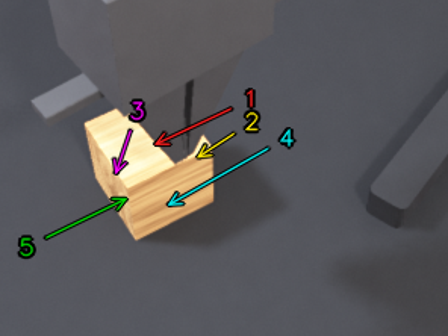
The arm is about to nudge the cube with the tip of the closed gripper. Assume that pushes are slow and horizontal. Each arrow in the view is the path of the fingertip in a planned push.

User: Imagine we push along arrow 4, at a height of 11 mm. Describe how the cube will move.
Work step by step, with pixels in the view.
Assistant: The push goes from (268, 148) to (169, 204).
In the view, it goes mostly left.
The center of mass is at (150, 163). Projected to the push's height, it's at (152, 179).
The push's line passes below the center of mass.
Pushing left, below the center of mass, turns it clockwise.
Answer: It slides, and turns clockwise by about 45° (seen from above).
